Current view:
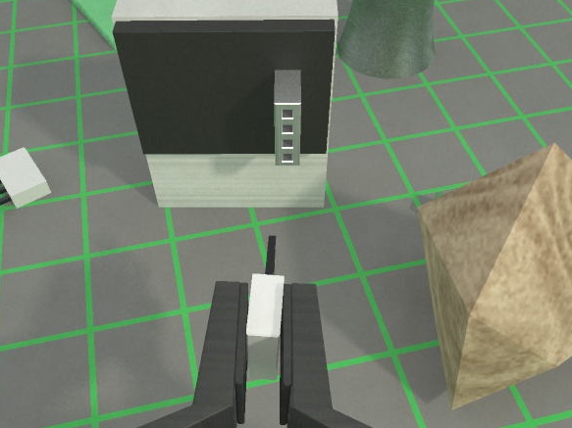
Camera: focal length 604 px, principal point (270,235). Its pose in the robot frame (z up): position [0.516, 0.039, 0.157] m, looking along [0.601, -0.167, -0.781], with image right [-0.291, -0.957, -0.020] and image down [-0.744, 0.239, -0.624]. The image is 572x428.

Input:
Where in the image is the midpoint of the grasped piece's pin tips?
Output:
(271,257)
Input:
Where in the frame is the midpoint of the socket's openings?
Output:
(287,136)
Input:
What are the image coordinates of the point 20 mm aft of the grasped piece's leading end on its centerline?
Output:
(263,342)
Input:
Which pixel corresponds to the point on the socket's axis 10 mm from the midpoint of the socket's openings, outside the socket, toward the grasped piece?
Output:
(287,163)
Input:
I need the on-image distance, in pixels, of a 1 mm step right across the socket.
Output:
3.8
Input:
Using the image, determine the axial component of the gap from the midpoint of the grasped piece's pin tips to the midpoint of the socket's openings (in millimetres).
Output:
41.8 mm
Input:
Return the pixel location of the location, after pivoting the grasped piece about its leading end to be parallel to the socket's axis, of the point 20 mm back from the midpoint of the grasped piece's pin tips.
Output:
(269,340)
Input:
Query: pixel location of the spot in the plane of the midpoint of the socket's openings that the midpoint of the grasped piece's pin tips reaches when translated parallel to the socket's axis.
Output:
(274,127)
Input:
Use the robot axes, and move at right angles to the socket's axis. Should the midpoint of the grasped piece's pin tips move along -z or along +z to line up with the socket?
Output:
-z
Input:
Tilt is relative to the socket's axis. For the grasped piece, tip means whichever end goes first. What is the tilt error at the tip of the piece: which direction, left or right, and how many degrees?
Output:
Right, 3°
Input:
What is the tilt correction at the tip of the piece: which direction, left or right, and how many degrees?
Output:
Left, 3°
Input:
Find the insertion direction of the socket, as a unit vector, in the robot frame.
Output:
[0.95, -0.31, 0.00]
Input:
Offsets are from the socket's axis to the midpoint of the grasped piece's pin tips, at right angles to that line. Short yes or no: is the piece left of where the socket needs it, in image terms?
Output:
Yes
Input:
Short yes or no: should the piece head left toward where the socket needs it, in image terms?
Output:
No
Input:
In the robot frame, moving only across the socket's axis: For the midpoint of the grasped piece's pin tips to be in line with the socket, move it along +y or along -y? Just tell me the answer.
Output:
-y
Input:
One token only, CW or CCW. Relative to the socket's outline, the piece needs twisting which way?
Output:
CCW
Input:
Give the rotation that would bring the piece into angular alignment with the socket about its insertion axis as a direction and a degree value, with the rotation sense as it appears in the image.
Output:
anticlockwise 2 deg
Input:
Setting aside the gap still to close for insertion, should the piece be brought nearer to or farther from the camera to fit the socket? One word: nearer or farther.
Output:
farther
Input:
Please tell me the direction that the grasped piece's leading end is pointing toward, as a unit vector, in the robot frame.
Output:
[0.93, -0.37, 0.07]
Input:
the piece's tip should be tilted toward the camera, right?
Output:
no
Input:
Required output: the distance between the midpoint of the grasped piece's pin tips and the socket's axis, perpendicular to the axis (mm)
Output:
4.7 mm
